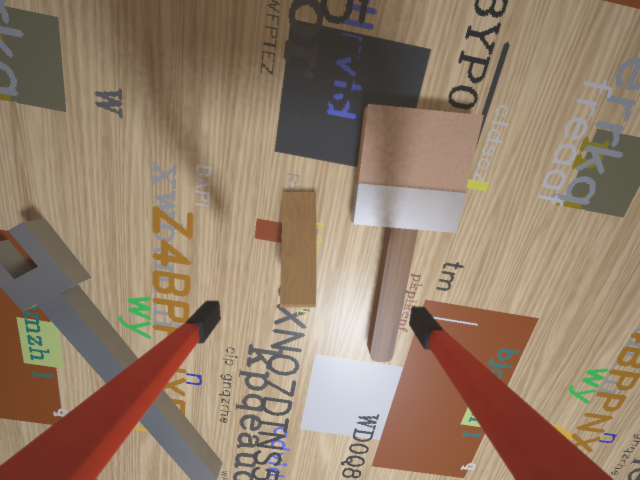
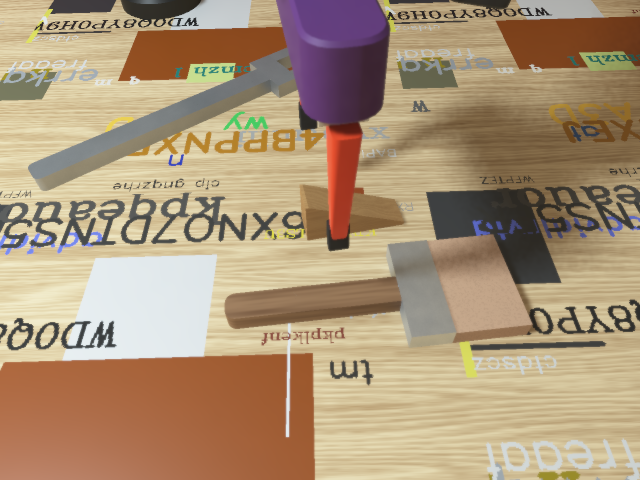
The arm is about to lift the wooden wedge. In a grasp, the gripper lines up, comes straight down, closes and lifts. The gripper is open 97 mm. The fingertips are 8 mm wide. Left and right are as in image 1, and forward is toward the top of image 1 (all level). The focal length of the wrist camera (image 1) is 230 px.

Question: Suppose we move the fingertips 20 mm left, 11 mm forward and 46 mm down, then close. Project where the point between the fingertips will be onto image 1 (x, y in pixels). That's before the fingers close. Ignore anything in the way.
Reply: (287, 262)

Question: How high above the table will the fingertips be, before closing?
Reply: 10 mm

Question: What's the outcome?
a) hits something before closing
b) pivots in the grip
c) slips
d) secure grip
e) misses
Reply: d

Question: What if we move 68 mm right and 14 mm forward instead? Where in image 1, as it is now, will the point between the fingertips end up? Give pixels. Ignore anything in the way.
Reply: (452, 288)

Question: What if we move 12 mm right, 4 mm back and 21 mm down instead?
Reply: (336, 300)

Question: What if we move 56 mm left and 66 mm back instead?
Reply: (219, 413)

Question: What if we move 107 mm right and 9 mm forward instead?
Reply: (526, 296)

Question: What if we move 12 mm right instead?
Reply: (339, 312)
